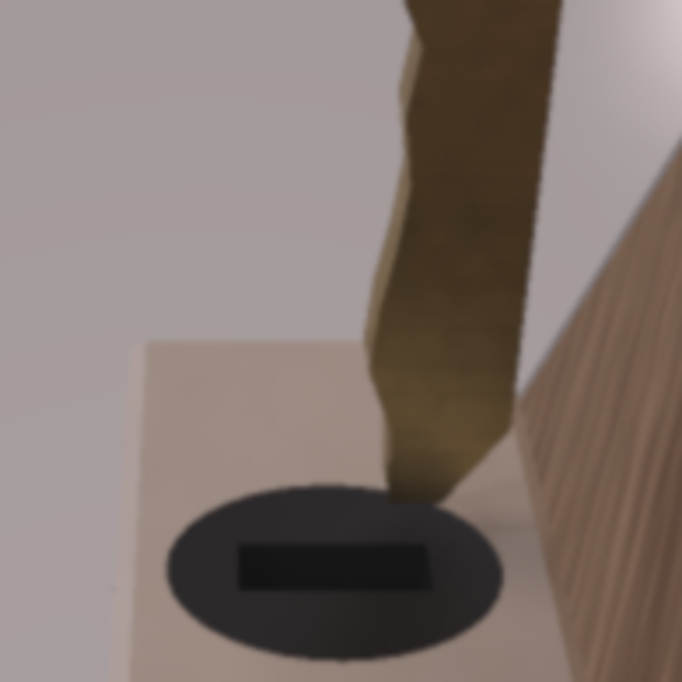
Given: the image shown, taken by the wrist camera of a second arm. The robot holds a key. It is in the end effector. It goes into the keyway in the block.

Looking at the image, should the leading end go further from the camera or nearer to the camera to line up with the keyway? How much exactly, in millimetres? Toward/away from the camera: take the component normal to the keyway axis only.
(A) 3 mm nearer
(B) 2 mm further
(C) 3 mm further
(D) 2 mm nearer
A
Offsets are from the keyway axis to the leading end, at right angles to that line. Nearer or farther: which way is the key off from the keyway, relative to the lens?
Farther
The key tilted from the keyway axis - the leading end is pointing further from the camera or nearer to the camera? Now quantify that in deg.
0°
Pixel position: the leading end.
[411, 485]
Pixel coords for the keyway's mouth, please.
[334, 568]
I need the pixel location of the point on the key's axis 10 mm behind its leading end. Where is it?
[435, 224]
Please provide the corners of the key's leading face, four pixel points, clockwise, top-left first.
[383, 467], [434, 468], [441, 503], [388, 503]
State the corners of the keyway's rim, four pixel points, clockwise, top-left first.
[237, 545], [426, 545], [433, 592], [238, 592]
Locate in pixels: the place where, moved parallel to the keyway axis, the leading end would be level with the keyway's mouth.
[408, 525]
